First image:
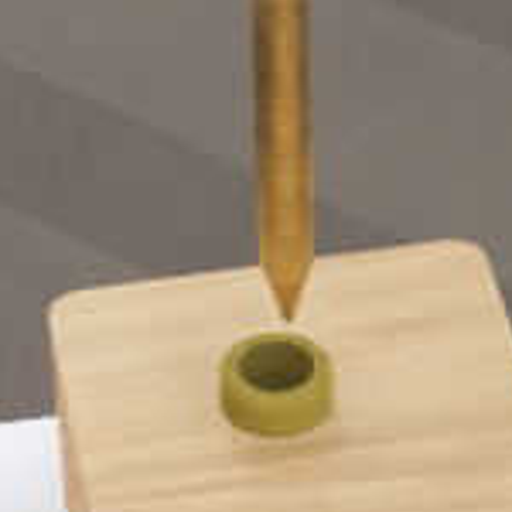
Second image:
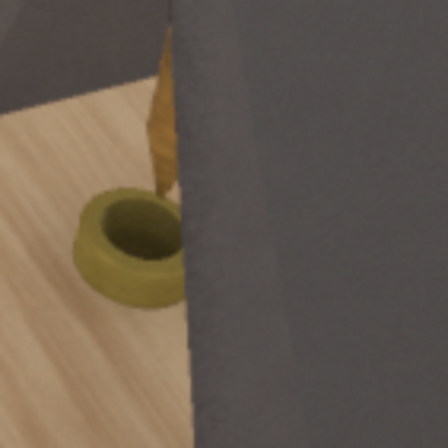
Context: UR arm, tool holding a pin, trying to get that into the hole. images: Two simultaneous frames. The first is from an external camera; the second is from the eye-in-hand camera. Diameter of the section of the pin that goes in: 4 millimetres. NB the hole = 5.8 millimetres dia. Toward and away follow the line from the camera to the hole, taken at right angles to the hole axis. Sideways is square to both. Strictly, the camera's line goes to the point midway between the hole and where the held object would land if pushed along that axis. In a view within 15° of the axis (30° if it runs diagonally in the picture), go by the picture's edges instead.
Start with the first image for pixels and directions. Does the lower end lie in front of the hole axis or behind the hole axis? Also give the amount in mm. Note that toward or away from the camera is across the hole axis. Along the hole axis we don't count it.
0.1 mm behind

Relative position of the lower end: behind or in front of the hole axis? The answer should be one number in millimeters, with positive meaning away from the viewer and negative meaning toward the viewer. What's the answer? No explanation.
+0.1

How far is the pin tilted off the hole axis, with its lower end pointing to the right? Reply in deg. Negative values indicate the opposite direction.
0

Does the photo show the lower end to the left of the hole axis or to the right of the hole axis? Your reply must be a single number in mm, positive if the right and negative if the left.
+1.0
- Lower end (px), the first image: [288, 320]
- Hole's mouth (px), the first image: [276, 366]
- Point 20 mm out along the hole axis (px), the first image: [269, 157]
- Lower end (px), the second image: [161, 195]
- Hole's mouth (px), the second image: [142, 229]
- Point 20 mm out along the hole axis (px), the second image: [193, 17]
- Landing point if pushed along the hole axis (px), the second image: [150, 239]
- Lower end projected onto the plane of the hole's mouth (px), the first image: [289, 364]

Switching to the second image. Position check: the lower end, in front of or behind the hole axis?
In front
